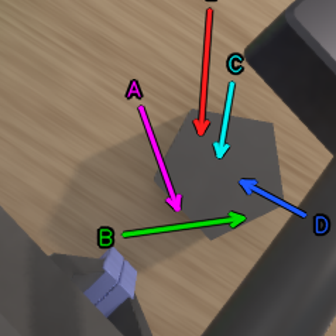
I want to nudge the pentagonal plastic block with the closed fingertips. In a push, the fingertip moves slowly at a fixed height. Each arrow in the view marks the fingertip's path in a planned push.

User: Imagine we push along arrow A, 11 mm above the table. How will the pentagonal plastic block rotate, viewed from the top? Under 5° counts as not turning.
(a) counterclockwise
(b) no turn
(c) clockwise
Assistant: a
